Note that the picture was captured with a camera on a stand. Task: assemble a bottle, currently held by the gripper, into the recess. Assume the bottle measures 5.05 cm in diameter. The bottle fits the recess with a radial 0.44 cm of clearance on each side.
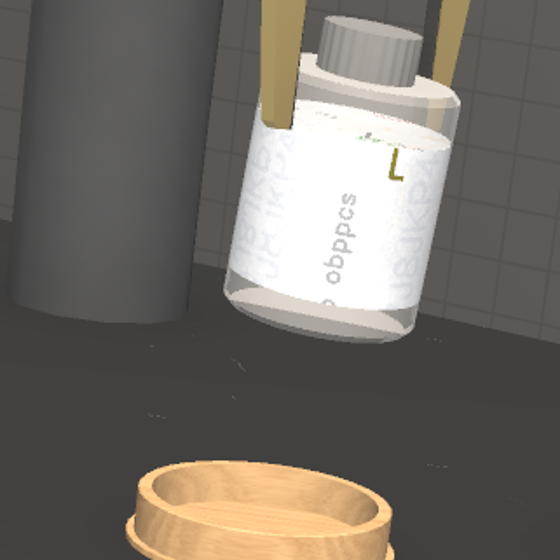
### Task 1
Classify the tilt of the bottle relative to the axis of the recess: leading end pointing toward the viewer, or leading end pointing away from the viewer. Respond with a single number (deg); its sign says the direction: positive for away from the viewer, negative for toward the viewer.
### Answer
3
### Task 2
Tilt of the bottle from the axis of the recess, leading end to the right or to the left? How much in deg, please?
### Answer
4 degrees left
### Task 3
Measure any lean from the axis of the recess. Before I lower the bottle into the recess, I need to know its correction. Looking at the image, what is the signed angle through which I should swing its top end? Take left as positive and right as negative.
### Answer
4°
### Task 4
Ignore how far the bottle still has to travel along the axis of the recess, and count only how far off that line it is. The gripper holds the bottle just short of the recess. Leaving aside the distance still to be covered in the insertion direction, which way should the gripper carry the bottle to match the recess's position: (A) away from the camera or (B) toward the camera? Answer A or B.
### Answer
B
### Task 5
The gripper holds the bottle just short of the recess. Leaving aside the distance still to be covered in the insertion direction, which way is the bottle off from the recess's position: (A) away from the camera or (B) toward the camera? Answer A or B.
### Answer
A
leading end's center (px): (317, 314)
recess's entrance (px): (266, 496)
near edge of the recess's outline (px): (261, 528)
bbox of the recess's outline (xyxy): [152, 464, 378, 531]
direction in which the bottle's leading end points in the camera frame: [-0.21, 0.93, 0.30]
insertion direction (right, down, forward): [-0.13, 0.96, 0.25]
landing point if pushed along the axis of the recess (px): (296, 486)
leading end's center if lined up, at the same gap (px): (286, 320)
